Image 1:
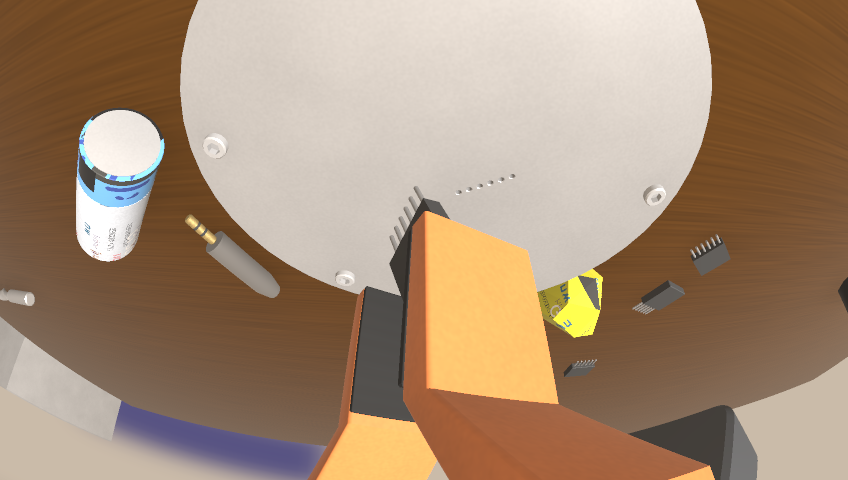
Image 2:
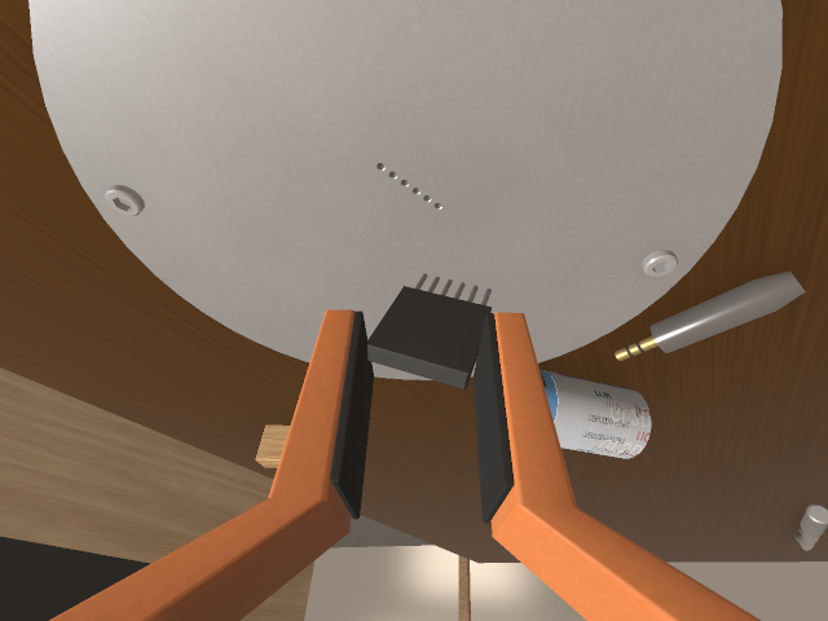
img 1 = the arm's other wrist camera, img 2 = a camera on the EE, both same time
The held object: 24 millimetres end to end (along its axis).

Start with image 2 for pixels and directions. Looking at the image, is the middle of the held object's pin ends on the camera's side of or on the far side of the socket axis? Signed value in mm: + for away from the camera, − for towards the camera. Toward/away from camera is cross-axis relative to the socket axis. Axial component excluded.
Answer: 15.3
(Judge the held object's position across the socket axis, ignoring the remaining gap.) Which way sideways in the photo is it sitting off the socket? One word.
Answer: right
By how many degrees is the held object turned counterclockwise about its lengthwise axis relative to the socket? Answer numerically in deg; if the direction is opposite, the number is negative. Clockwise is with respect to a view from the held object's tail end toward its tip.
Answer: 38
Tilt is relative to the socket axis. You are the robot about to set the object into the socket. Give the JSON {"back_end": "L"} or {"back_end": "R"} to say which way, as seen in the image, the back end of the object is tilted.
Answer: {"back_end": "L"}
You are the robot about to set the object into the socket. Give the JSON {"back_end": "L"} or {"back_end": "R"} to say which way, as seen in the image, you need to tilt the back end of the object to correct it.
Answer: {"back_end": "R"}
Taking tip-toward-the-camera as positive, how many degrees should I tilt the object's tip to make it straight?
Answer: 13 degrees
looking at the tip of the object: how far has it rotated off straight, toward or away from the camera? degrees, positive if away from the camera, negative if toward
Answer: +13°
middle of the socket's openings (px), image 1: (484, 184)
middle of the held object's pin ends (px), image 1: (403, 213)
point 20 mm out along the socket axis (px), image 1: (495, 255)
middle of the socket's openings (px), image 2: (410, 187)
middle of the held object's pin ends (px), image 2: (456, 282)
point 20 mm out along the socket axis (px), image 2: (402, 268)
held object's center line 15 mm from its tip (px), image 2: (432, 331)
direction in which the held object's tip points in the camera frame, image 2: [0.34, -0.58, 0.74]
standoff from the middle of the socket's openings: 8.4 mm
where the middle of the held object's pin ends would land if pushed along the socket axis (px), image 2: (456, 252)
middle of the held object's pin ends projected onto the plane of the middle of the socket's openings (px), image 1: (405, 186)
